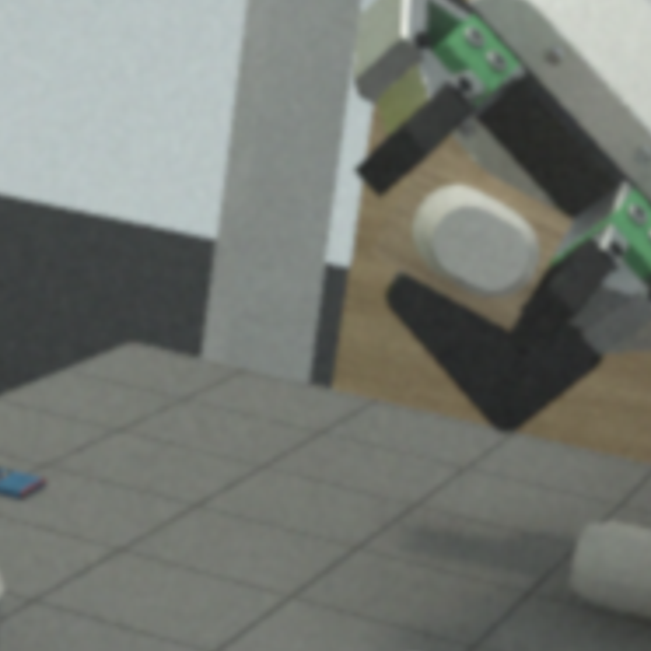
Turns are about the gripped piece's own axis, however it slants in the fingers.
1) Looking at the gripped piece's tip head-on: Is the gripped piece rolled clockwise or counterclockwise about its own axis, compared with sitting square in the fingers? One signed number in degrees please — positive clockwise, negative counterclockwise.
-19

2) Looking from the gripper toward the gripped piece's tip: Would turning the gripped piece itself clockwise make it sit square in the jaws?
No
